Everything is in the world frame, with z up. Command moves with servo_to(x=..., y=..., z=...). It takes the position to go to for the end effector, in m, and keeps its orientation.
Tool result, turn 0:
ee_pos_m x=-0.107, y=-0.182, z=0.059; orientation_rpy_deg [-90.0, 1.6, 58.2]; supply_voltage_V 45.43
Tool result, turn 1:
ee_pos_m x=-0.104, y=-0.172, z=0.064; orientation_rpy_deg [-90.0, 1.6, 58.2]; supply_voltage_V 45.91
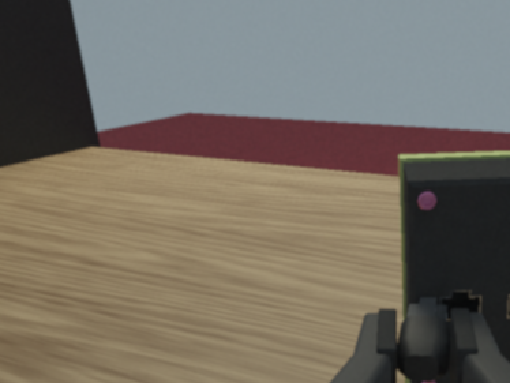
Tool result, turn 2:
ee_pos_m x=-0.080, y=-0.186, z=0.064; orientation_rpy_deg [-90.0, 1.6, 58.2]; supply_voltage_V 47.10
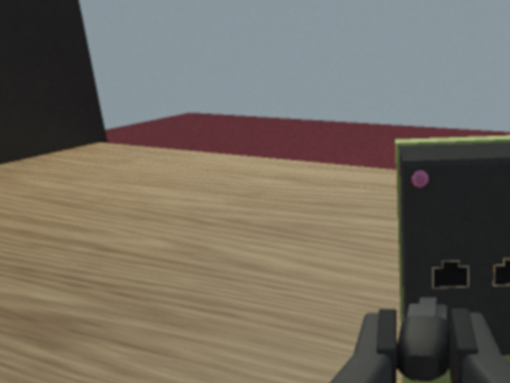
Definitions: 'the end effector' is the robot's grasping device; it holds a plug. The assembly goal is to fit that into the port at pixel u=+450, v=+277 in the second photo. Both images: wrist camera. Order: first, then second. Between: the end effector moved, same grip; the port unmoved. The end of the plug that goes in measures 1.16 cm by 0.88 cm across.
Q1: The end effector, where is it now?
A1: x=-0.080, y=-0.186, z=0.064

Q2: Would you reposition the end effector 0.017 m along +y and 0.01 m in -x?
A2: servo_to(x=-0.090, y=-0.169, z=0.064)

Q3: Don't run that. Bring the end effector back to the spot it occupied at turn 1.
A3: servo_to(x=-0.104, y=-0.172, z=0.064)
